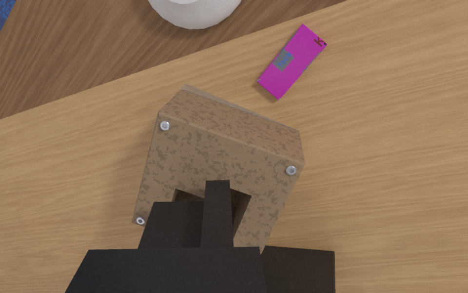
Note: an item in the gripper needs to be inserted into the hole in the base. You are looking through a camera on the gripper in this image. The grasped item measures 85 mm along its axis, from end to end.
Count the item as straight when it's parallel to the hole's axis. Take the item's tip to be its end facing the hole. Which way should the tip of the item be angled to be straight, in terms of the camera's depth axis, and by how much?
Toward the camera, 4.5°
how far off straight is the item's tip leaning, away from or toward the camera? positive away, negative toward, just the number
+4.5°
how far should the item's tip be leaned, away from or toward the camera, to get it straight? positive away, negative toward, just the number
-4.5°
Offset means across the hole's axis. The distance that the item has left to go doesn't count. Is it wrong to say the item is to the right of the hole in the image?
Yes
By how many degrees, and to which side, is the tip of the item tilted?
7.7° to the left
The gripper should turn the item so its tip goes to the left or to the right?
So the tip goes to the right.
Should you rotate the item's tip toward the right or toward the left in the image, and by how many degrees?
Toward the right, 7.7°
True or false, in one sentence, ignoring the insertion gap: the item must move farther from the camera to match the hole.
True, it must move farther from the camera.
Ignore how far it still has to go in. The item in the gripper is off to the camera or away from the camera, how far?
To the camera, 7.1 mm.
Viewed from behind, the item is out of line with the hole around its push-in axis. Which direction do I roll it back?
Clockwise
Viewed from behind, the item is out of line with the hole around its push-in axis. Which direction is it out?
Counterclockwise
